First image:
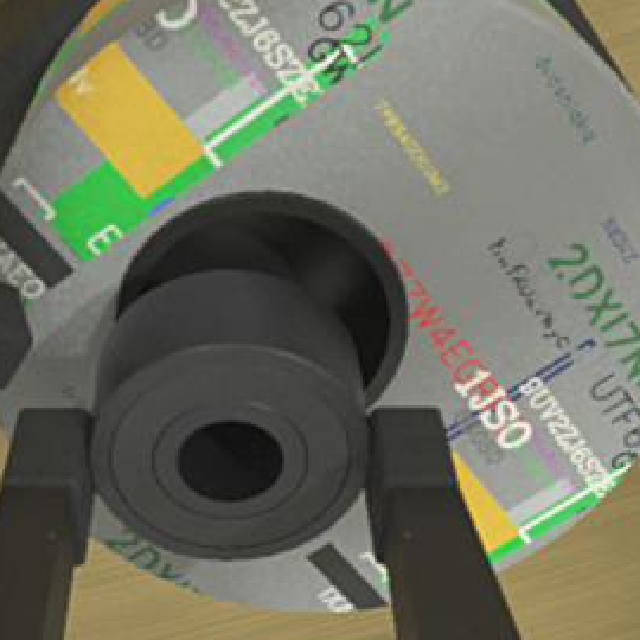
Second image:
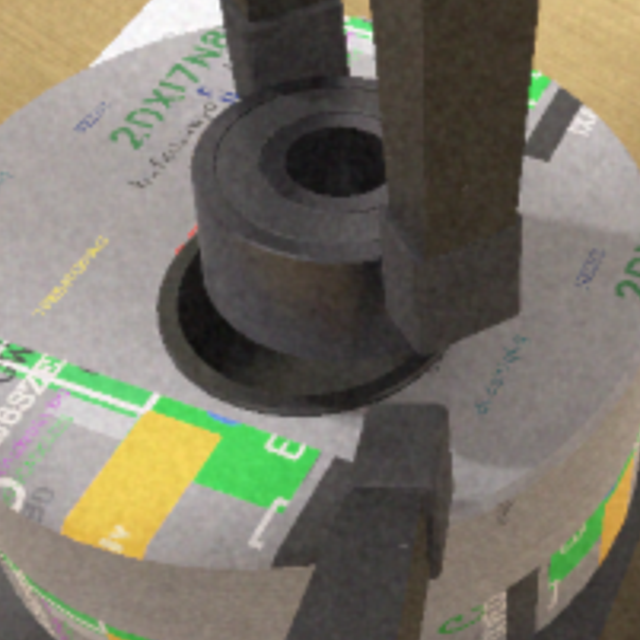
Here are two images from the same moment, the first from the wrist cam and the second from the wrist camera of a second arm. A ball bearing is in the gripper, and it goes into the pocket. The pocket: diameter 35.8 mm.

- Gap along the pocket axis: 8.6 mm
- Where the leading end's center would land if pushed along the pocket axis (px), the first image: [228, 349]
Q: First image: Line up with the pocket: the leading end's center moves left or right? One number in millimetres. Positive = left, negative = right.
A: -4.8
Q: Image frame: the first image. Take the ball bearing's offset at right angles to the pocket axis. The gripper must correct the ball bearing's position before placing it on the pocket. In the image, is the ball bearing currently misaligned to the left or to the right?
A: To the left
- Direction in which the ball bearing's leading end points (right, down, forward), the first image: [-0.01, -0.56, 0.83]
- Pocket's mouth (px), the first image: [262, 330]
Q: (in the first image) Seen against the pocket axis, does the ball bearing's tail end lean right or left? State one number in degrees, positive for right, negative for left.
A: 1
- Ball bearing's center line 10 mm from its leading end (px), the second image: [341, 202]
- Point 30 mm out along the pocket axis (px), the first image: [268, 456]
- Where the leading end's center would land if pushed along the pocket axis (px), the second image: [348, 304]
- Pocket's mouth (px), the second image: [313, 290]
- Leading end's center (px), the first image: [228, 381]
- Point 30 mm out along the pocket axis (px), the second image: [287, 119]
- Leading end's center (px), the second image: [342, 260]
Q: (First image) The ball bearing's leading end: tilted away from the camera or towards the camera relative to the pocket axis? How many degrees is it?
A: 5 degrees towards
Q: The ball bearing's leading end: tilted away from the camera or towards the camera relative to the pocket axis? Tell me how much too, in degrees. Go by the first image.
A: 5 degrees towards
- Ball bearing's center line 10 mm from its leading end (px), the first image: [229, 428]
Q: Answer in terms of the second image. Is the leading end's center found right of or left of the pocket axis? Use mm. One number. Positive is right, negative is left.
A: 4.4
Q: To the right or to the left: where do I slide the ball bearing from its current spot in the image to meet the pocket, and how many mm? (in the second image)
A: To the left, 4.4 mm
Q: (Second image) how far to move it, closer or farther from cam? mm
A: farther, 3.4 mm
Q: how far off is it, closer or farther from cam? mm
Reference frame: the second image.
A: closer, 3.4 mm
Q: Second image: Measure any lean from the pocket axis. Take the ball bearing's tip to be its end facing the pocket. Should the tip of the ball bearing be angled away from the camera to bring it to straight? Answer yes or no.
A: yes
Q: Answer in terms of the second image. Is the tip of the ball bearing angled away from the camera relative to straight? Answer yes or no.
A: no
